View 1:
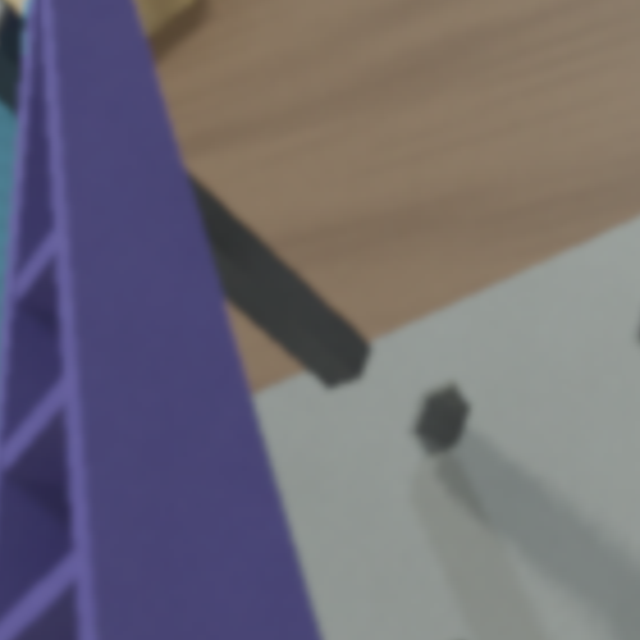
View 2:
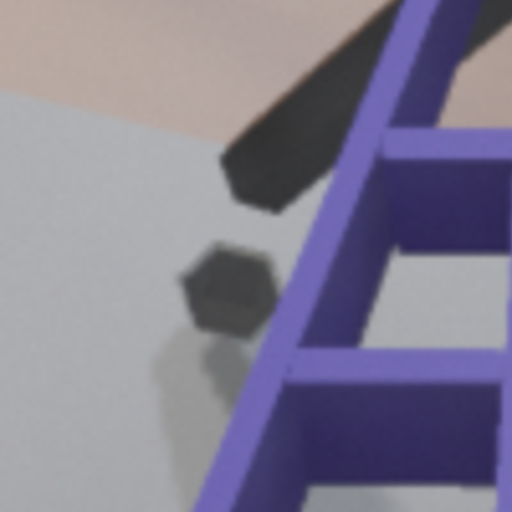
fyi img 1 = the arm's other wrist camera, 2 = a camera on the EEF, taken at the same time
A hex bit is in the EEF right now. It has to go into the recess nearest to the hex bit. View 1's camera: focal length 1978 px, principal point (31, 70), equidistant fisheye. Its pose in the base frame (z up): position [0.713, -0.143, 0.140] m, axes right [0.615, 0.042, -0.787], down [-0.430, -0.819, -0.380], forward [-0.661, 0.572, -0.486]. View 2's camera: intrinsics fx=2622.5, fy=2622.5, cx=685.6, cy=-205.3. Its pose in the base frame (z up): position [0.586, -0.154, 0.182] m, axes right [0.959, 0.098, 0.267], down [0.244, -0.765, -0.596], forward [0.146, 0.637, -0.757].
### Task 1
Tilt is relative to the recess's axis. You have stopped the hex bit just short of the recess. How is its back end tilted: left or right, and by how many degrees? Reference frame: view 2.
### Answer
Right, 19°

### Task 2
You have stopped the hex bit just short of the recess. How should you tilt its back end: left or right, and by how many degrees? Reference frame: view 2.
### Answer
Left, 19°

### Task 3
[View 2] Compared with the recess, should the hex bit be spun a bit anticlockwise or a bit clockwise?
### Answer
clockwise

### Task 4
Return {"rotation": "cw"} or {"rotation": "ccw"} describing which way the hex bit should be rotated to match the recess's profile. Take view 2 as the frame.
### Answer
{"rotation": "cw"}

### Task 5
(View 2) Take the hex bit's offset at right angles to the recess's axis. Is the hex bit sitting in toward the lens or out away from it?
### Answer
out

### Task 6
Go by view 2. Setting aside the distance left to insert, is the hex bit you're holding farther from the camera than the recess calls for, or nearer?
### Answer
Farther

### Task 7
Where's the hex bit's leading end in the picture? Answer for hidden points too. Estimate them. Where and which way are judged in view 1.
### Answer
(343, 359)

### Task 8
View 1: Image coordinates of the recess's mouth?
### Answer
(439, 419)

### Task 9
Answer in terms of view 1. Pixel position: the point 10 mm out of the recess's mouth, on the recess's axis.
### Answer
(373, 392)

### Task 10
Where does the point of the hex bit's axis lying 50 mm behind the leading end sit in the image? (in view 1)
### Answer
(79, 119)

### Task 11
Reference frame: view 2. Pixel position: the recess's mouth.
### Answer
(232, 291)

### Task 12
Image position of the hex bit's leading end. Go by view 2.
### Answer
(258, 173)

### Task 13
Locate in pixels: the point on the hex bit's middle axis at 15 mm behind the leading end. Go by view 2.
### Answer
(355, 90)

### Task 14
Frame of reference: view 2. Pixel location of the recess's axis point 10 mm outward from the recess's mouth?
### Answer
(251, 230)

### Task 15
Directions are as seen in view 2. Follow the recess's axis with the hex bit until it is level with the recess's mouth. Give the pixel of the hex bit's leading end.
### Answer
(233, 259)

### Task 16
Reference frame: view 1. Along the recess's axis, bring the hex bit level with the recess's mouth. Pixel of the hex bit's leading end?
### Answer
(434, 397)
